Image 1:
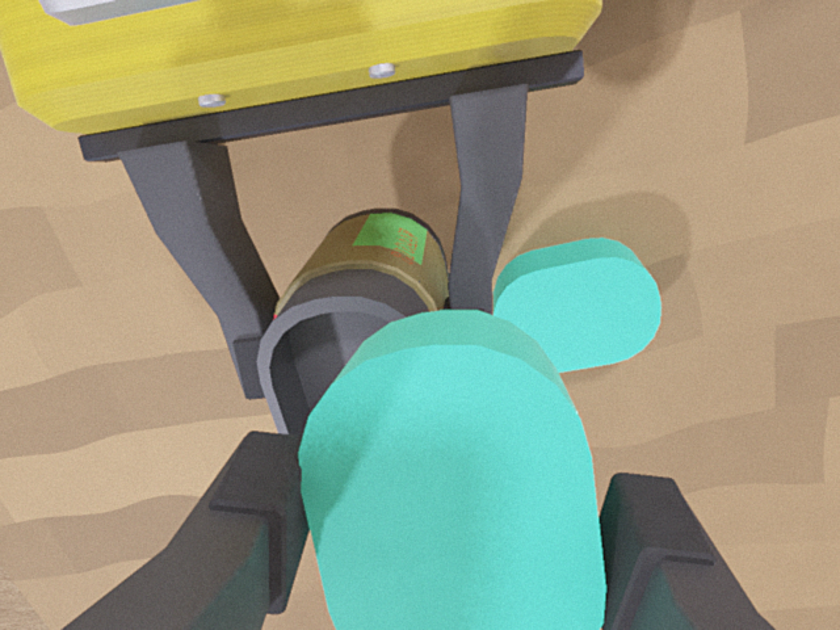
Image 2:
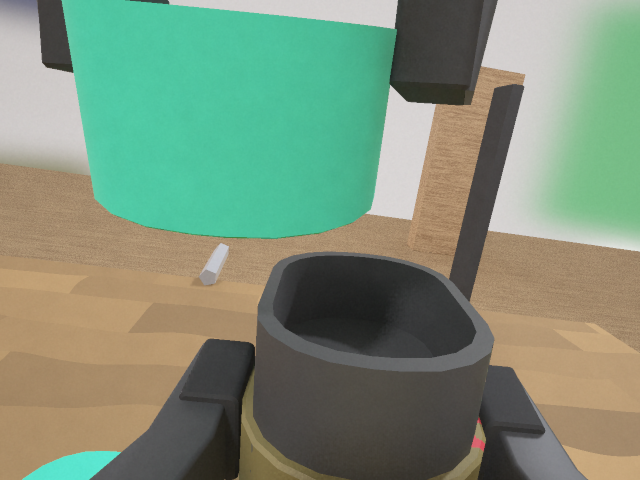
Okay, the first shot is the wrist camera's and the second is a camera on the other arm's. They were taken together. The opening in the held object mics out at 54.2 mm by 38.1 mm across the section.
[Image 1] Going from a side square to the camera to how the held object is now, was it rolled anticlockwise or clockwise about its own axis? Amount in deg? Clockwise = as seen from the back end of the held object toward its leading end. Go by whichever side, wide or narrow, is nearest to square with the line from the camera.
anticlockwise, 12°

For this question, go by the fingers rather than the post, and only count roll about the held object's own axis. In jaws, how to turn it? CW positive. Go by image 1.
+16°

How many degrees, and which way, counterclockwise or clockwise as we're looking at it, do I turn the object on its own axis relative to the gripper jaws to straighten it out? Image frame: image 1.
16 degrees clockwise

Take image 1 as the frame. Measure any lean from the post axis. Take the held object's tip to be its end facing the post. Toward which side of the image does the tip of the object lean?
Right

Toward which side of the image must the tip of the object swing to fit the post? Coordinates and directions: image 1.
Left

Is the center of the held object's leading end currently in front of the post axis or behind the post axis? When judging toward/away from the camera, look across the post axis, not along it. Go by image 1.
in front

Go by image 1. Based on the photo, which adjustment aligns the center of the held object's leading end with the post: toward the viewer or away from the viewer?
away

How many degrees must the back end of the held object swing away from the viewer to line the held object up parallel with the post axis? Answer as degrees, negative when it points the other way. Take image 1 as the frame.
11
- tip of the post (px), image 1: [355, 410]
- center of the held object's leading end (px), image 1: [457, 463]
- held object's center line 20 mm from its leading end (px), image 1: [453, 527]
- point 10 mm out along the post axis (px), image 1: [347, 438]
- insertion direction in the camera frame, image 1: [0.04, -0.41, 0.91]
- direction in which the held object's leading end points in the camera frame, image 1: [0.08, -0.22, 0.97]
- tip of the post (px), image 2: [367, 292]
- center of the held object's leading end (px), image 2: [253, 167]
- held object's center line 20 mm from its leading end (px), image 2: [254, 38]
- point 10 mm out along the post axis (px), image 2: [374, 239]
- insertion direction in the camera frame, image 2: [-0.09, 0.96, 0.26]
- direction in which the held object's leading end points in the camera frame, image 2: [-0.09, 0.89, 0.45]
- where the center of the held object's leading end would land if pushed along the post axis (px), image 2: [248, 280]
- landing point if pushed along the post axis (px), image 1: [456, 401]

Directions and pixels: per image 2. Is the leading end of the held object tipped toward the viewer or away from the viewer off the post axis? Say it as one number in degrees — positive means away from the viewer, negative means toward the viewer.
12
